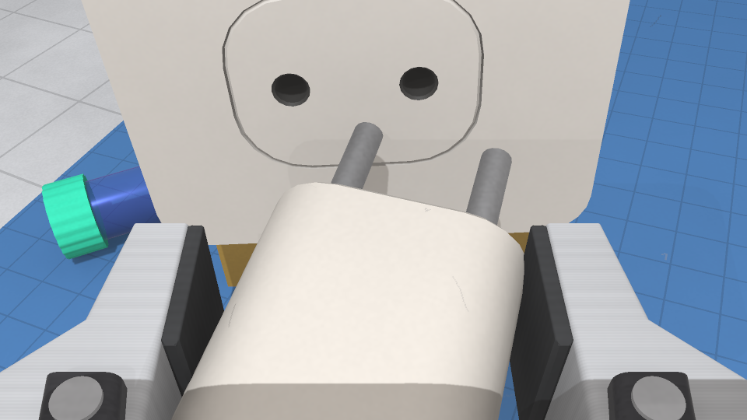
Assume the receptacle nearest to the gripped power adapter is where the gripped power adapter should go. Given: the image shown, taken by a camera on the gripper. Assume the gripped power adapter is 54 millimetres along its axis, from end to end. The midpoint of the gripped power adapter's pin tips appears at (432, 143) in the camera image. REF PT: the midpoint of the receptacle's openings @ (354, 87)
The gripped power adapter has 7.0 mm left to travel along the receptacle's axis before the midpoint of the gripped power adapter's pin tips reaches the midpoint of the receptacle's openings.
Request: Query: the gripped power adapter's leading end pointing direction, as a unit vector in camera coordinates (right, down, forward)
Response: [0.29, -0.75, 0.60]
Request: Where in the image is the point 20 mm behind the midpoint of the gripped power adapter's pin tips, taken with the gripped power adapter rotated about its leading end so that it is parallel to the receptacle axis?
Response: (442, 240)
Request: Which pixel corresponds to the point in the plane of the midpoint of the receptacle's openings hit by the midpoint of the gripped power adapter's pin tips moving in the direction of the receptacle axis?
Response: (429, 115)
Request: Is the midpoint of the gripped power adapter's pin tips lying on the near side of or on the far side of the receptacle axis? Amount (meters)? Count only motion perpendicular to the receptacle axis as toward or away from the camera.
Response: 0.006 m to the far side
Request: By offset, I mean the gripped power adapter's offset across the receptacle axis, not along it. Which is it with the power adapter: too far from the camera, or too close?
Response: Too far from the camera, 6 mm.
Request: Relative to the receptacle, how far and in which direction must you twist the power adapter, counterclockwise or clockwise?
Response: Twist it 4° counterclockwise.
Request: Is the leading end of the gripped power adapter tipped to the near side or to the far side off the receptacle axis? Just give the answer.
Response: Near side
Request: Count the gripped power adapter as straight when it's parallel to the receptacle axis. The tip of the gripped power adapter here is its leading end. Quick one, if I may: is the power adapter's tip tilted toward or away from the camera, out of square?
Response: Toward
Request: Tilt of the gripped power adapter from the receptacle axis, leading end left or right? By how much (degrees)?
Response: 17 degrees right
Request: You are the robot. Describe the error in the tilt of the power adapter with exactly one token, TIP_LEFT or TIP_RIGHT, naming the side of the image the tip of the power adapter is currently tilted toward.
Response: TIP_RIGHT
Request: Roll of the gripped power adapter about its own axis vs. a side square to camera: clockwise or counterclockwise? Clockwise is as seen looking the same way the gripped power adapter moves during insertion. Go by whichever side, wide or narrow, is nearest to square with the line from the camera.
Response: Counterclockwise
